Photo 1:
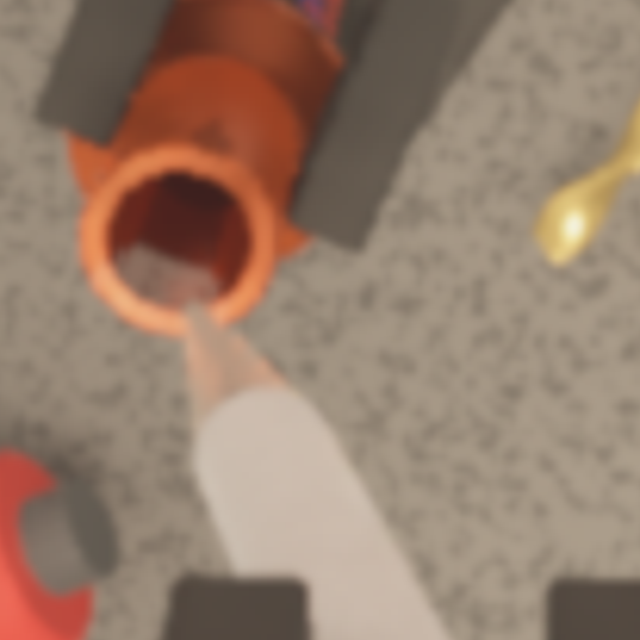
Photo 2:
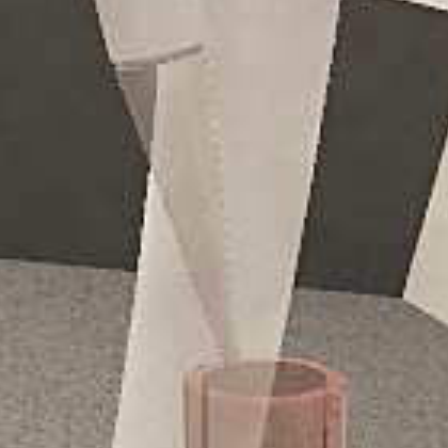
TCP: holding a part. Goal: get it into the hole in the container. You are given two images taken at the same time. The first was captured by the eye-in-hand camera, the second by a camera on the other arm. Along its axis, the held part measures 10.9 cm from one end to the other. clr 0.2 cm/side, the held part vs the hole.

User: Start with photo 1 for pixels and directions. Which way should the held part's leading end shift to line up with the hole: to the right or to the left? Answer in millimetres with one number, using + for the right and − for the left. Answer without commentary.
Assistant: -3
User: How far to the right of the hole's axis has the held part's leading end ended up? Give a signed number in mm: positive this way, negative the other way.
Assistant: 3
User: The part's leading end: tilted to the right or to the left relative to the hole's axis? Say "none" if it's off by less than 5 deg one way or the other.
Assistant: Left
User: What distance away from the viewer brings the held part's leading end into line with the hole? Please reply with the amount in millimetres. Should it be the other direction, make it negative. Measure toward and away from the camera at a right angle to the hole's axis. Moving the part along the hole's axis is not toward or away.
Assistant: -6
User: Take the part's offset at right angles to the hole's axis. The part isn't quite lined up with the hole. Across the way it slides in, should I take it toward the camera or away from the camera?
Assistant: toward
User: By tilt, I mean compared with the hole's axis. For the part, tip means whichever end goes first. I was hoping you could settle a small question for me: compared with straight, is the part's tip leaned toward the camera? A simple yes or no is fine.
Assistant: No
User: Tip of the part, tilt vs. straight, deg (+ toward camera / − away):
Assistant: -4°
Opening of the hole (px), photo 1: (178, 241)
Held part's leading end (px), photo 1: (194, 311)
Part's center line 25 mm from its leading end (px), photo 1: (236, 397)
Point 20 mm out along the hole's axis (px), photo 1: (157, 305)
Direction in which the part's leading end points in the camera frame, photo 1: [-0.19, -0.26, 0.95]
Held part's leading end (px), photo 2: (232, 361)
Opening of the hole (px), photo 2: (265, 378)
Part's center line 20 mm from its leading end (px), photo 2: (195, 206)
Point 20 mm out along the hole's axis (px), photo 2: (266, 211)
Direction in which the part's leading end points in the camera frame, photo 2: [0.21, 0.92, 0.33]
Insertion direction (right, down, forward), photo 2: [0.00, 0.97, 0.25]
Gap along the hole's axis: 0 mm
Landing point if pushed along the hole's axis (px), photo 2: (232, 364)
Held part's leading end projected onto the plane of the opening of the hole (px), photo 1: (195, 310)
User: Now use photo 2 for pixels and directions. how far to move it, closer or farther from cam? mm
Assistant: closer, 6 mm
